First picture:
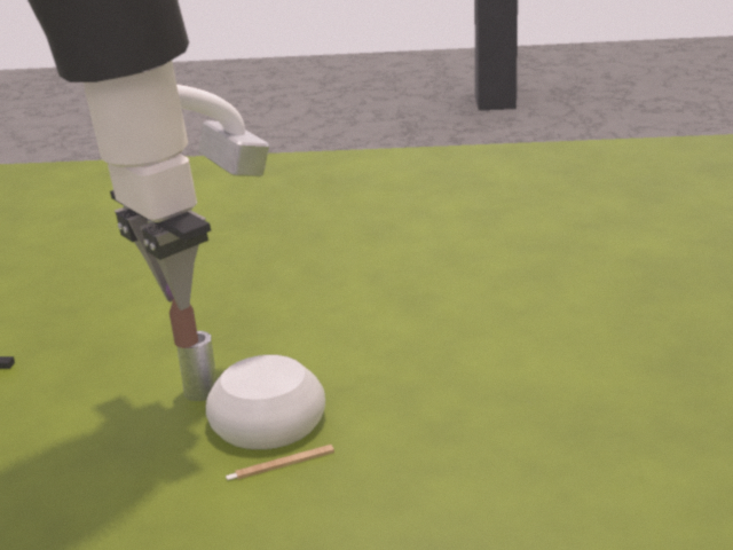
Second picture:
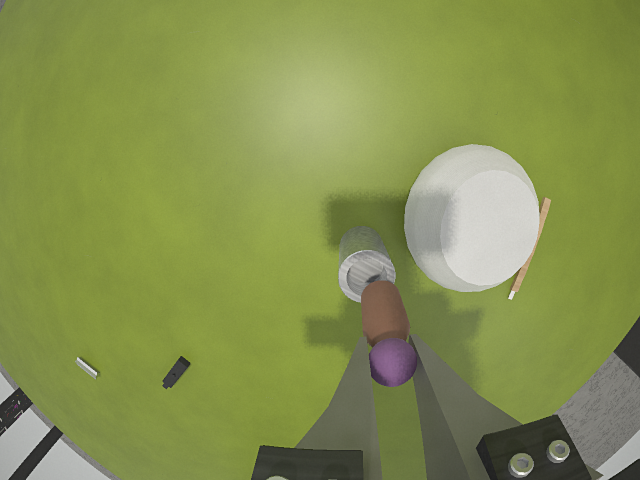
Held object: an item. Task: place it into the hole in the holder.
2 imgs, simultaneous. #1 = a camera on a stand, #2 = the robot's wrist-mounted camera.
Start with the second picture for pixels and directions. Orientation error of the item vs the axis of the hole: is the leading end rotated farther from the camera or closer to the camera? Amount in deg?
Closer, 1°
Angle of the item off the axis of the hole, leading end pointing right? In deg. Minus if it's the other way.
1
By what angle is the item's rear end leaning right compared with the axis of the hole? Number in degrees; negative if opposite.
-1
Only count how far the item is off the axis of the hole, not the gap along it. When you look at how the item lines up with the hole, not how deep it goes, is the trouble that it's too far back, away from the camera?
Yes
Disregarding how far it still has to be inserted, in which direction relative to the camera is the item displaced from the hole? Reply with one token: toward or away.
away
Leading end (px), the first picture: (186, 342)
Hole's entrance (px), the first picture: (193, 339)
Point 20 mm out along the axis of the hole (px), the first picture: (189, 313)
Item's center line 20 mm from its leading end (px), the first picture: (182, 316)
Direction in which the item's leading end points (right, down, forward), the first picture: [0.08, 0.90, 0.42]
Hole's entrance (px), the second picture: (366, 278)
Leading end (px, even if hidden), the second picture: (380, 297)
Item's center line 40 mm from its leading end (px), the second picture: (391, 360)
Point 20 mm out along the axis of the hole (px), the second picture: (370, 300)
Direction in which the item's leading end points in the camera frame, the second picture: [0.10, -0.29, 0.95]
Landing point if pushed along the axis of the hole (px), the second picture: (379, 294)
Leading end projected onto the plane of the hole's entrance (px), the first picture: (187, 345)
